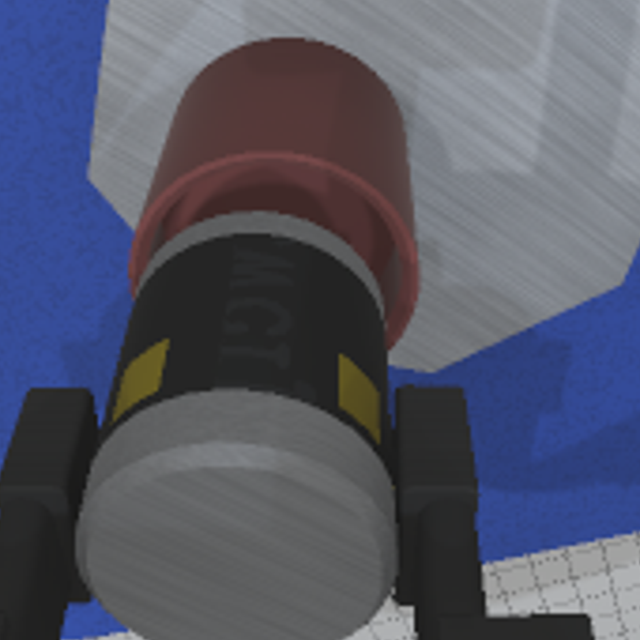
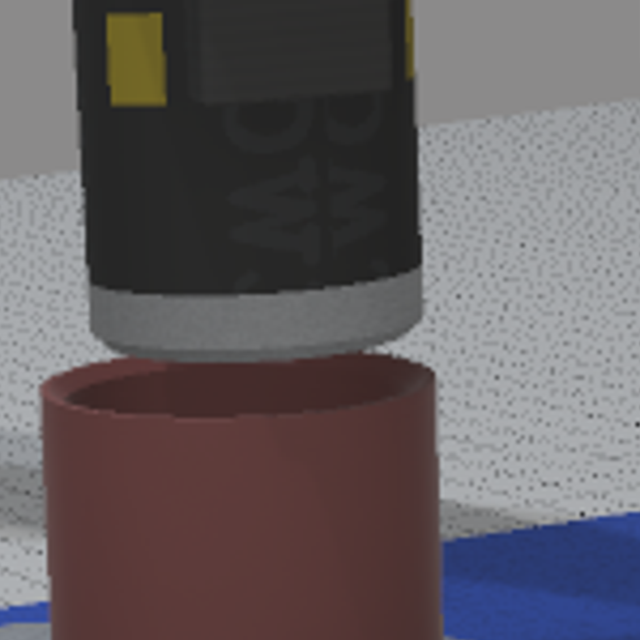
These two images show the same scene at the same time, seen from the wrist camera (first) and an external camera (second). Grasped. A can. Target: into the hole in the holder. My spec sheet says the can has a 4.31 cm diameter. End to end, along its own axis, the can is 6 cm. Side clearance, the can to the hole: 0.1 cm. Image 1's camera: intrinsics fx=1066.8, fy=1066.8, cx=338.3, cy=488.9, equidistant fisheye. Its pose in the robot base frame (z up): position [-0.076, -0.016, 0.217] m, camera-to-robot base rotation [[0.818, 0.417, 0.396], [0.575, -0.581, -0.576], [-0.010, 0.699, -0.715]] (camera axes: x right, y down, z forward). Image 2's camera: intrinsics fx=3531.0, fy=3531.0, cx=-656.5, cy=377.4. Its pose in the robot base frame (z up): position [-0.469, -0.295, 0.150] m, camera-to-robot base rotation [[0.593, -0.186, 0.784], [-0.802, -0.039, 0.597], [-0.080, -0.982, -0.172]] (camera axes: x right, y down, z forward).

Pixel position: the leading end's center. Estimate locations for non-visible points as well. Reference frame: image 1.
(259, 314)

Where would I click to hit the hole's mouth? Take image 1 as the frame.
(273, 282)

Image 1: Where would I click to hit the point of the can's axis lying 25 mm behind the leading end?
(250, 405)

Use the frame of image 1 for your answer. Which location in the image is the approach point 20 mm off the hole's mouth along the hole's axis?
(266, 350)

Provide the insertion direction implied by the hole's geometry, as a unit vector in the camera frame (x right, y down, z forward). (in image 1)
[0.01, -0.70, 0.72]

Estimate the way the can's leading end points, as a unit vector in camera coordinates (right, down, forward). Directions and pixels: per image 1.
[0.00, -0.69, 0.72]

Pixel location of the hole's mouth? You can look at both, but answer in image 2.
(234, 381)

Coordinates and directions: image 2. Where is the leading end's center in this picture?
(255, 336)

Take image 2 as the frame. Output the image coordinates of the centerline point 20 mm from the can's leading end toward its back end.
(248, 187)

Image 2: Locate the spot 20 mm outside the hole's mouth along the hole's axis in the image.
(229, 233)

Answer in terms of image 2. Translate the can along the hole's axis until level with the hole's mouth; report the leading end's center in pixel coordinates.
(257, 382)

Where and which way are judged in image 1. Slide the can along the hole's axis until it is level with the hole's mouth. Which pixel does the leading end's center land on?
(261, 294)

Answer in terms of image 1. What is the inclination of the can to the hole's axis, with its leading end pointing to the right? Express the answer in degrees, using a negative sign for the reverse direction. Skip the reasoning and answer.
0

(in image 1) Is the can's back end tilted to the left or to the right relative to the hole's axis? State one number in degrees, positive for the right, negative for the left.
0

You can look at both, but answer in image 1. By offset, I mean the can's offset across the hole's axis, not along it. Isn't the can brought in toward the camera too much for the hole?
No

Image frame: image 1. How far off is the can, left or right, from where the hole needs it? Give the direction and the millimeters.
1.8 mm left

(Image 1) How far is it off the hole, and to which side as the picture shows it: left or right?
1.8 mm to the left
